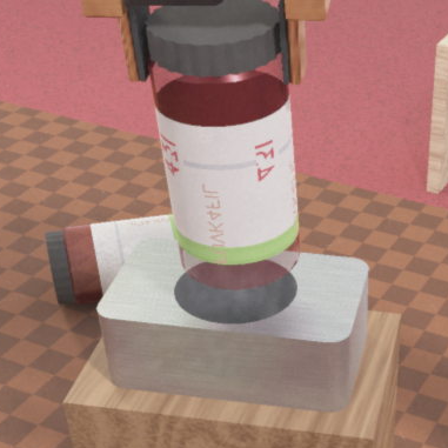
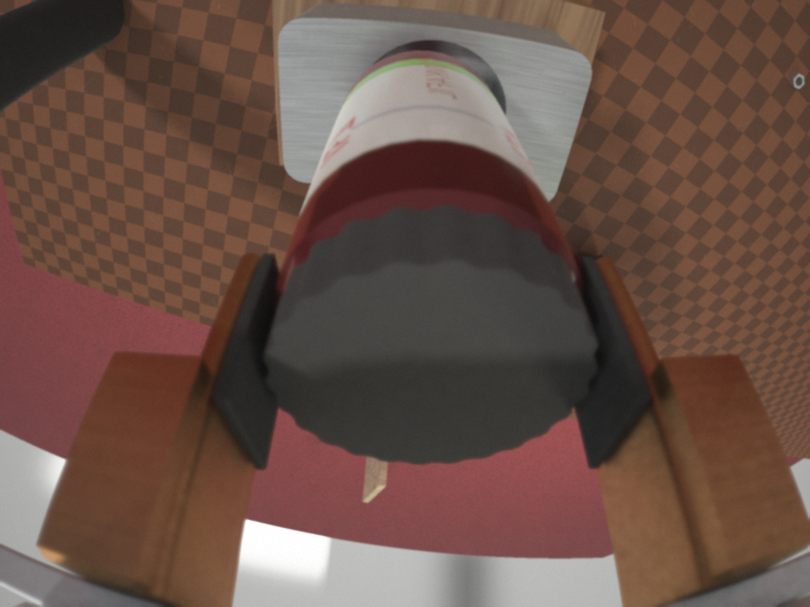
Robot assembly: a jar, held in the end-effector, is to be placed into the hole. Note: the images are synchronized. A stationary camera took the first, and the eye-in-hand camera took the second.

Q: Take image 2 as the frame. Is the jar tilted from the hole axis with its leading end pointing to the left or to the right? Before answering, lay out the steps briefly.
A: Leading end at [420, 124]
50 mm back along its center line: [424, 195]
If it were straight, that would be at [417, 200]
The difference has a component of 6.8 px to the right
At about 3.92 px/mm, that's 6.8 / 3.92 = 1.7 mm
Its tail end leans asin(1.7 / 50) = 2° that way, so its leading end points to the left
Answer: left
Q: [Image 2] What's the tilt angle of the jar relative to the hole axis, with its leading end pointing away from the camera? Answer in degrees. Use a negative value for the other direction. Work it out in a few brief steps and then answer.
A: Leading end at [420, 124]
50 mm back along its center line: [424, 195]
If it were straight, that would be at [417, 200]
The difference has a component of 5.7 px nearer to the camera
At about 3.28 px/mm, that's 5.7 / 3.28 = 1.7 mm
Its tail end leans asin(1.7 / 50) = 2° that way, so its leading end points further from the camera
Answer: 2
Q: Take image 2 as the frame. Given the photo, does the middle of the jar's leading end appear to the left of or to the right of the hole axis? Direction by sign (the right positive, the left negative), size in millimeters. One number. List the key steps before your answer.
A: Leading end at [420, 124], hole at [430, 111]
Gap along the axis ≈ 18.5 mm
Pushed straight in, it lands at [421, 106]
Its miss has a component of 10.0 px to the left
Scale that way ≈ 2.6 px/mm
Offset = 10.0 / 2.6 = 3.8 mm
Answer: -3.8
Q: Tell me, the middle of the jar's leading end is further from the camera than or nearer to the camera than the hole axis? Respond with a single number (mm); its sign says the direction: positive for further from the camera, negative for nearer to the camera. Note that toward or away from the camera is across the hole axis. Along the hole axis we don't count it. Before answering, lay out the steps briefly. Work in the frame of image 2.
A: Image 2: leading end at [420, 124], hole at [430, 111]
Image 1: leading end at [241, 257], hole at [236, 288]
Let g be the gap along the axis, d the offset away from image 2's camera, and s the offset to the right in image 2
s ≈ -3.8 mm
In image 2 it looks 4.6 mm out along the axis: 0.36 g + 0.93 d + 0.03 s = 4.6
In image 1 it looks 13.9 mm out along the axis: 0.84 g + 0.54 d + 0.1 s = 13.9
Solving: g = 18.3 mm, d = -2.0 mm
Answer: -2.0
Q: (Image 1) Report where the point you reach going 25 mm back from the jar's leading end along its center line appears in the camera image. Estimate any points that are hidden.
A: [235, 210]
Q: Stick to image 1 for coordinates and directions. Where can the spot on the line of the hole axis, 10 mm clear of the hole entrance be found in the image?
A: [234, 270]
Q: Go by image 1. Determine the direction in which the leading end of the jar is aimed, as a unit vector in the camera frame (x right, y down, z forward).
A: [0.01, 0.73, 0.68]
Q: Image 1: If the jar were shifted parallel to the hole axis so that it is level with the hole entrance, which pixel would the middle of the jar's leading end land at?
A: [243, 291]
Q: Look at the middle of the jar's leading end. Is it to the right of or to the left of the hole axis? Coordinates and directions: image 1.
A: right
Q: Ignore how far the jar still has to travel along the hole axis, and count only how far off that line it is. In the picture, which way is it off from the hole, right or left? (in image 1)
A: right
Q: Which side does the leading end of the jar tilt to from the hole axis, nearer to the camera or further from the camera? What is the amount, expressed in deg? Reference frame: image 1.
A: further, 2°
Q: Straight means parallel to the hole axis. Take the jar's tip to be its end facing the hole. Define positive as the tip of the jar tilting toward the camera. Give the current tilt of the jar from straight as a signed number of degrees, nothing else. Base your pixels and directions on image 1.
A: -2
